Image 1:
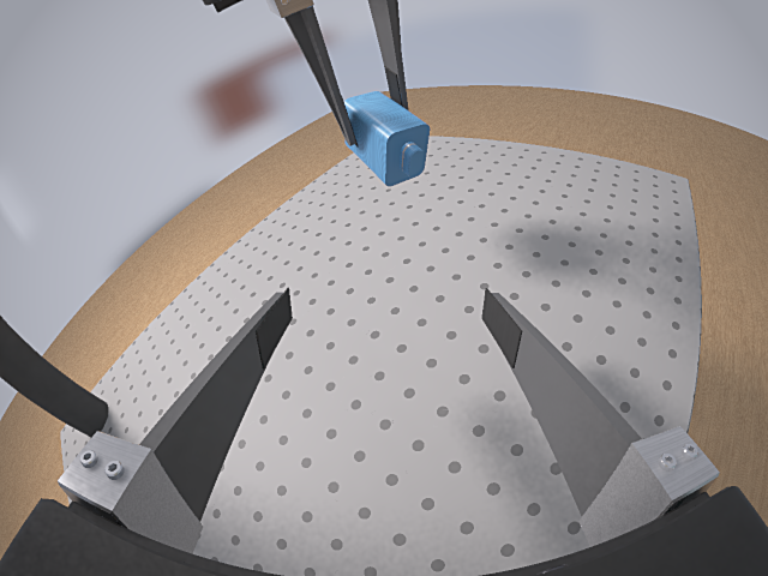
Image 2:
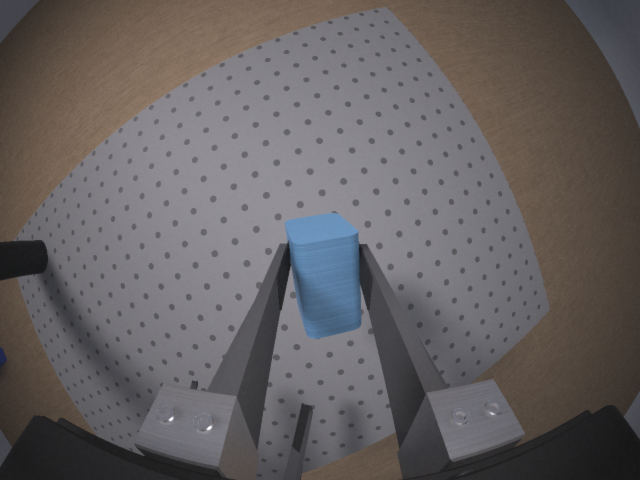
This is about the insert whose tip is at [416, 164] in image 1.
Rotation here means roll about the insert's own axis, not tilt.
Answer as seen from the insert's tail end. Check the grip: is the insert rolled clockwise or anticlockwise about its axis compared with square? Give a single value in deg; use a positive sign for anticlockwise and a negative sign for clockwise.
+13

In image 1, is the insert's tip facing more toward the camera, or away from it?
toward

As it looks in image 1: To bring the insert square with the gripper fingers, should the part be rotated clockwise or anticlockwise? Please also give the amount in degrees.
13 deg anticlockwise

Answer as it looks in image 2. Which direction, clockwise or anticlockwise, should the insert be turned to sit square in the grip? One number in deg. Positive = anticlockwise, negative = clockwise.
-13
